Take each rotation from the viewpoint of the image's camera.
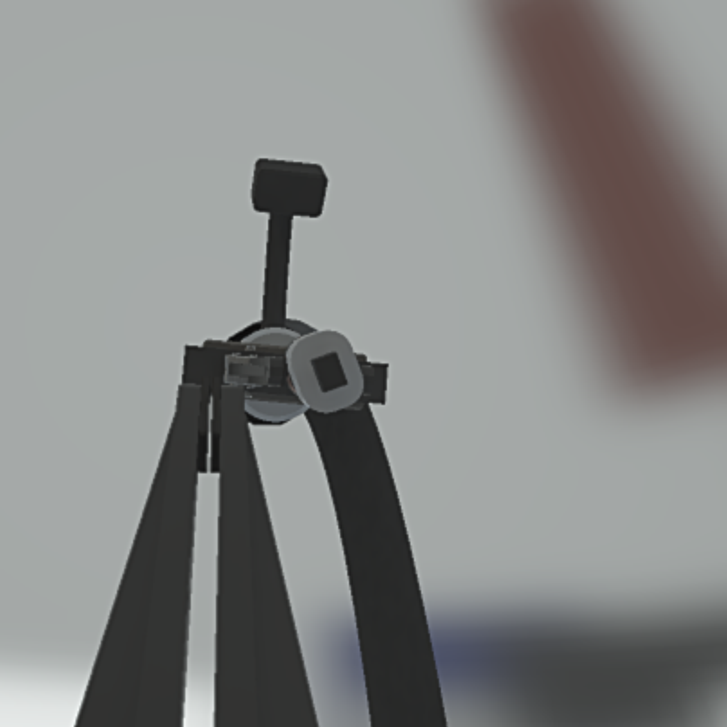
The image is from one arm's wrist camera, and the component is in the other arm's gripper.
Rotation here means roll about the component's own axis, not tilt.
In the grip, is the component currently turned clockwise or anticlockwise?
anticlockwise
